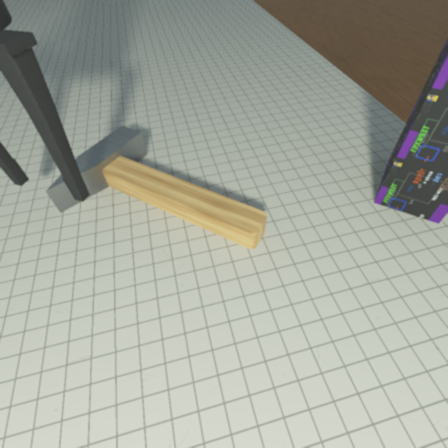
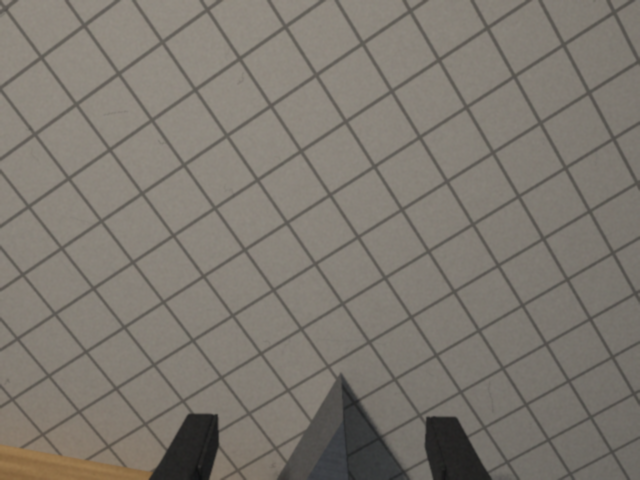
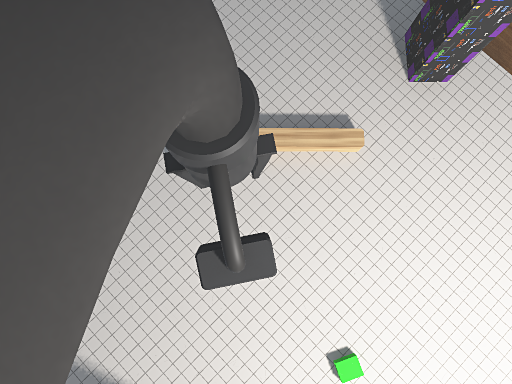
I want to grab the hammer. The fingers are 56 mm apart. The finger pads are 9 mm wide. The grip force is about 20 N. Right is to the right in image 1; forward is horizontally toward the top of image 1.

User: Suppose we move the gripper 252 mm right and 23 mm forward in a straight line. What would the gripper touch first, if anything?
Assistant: The carton
